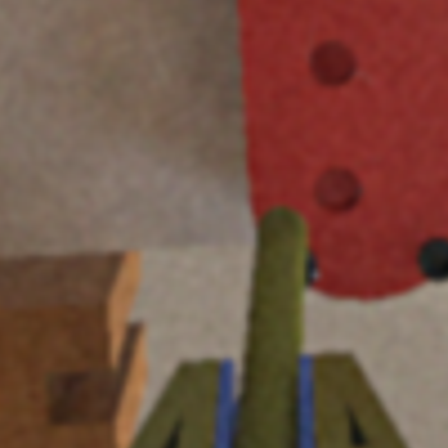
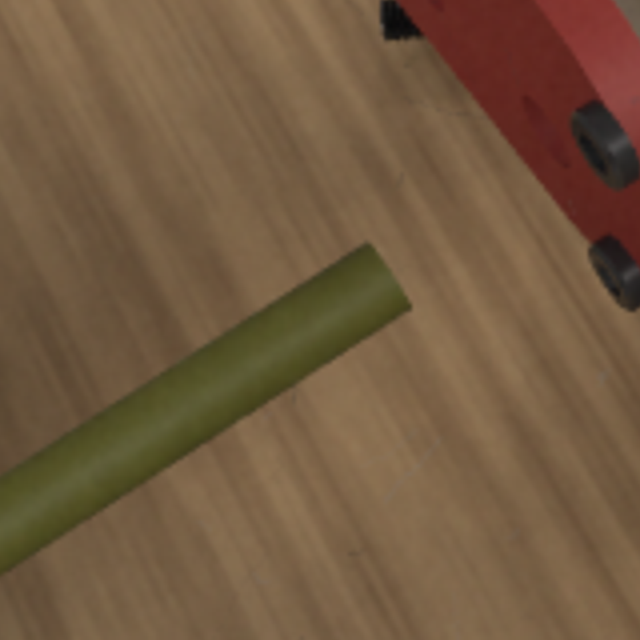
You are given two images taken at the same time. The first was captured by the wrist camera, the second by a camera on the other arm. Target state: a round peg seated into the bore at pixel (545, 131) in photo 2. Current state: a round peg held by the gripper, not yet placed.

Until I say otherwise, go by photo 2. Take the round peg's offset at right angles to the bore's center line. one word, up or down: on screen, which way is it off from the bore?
down
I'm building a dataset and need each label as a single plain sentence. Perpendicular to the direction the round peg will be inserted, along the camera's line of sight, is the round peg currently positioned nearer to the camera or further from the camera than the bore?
It is positioned further from the camera.
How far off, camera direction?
6.6 mm too far from the camera.
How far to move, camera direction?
6.6 mm toward the camera.
